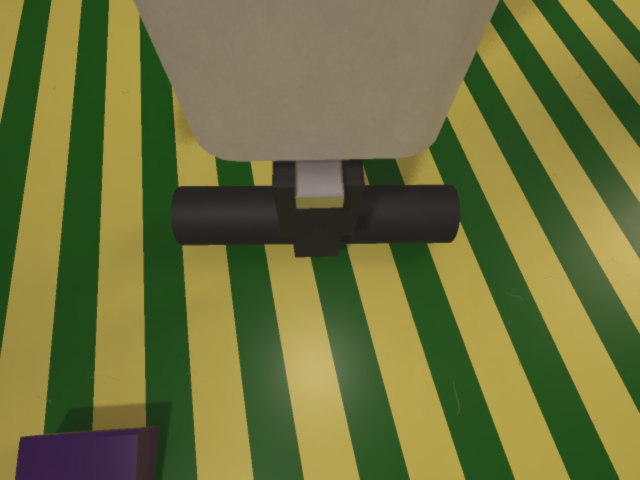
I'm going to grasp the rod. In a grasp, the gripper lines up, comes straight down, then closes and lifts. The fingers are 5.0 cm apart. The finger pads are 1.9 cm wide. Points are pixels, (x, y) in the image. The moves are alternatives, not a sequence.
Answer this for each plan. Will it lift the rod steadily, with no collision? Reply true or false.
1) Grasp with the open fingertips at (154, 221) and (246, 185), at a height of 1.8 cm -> false
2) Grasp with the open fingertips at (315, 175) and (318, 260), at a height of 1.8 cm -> true
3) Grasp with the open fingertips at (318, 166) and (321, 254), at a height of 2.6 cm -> false
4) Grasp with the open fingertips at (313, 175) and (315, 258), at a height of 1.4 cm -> true
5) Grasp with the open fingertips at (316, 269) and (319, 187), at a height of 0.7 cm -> true
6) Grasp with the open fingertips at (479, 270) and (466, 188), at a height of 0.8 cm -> false
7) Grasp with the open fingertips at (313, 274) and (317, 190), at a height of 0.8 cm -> true
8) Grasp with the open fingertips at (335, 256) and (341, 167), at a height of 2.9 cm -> false
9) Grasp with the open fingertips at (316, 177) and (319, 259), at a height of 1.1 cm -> true
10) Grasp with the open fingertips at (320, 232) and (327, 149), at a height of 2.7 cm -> false
